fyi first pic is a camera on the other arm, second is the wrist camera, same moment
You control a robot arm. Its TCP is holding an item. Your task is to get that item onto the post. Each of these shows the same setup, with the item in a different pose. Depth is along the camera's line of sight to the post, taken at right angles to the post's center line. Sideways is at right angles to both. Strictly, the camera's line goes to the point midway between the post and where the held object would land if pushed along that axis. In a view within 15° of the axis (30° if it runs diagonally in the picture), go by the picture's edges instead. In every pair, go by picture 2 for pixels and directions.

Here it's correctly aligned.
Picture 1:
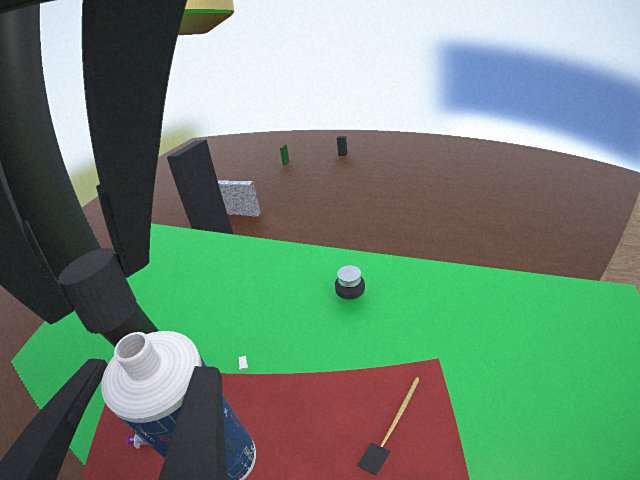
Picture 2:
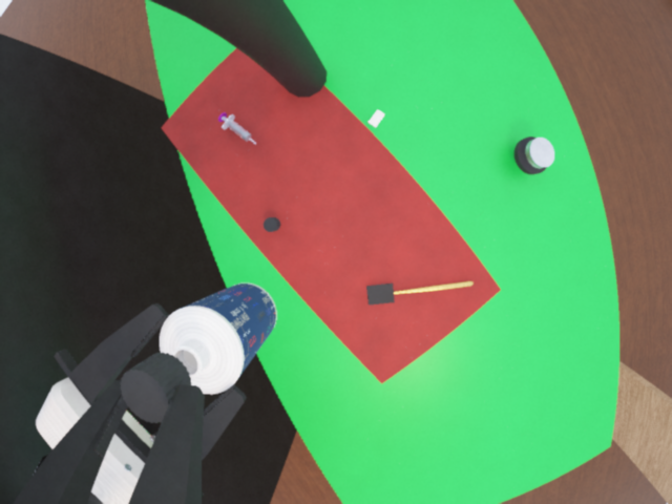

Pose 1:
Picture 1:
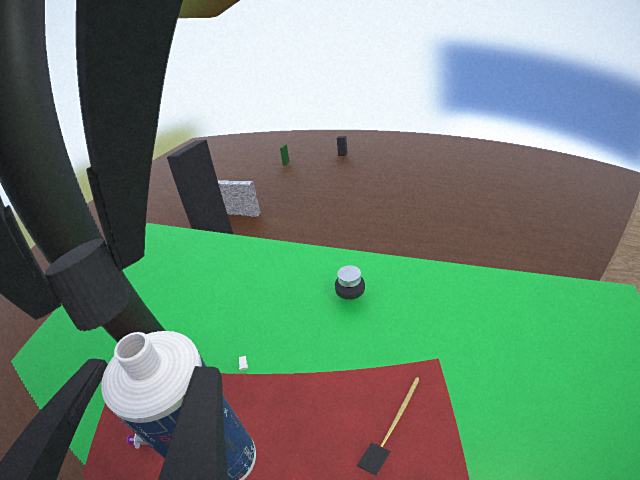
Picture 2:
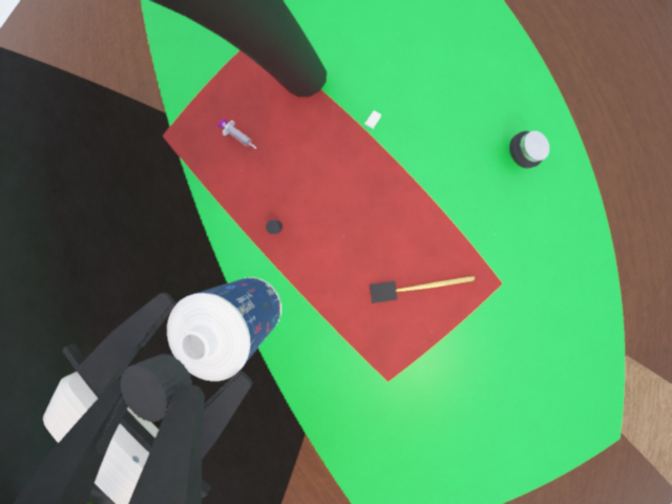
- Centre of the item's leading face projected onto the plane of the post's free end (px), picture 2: (192, 361)
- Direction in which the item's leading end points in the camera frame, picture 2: [0.06, 0.07, 1.00]
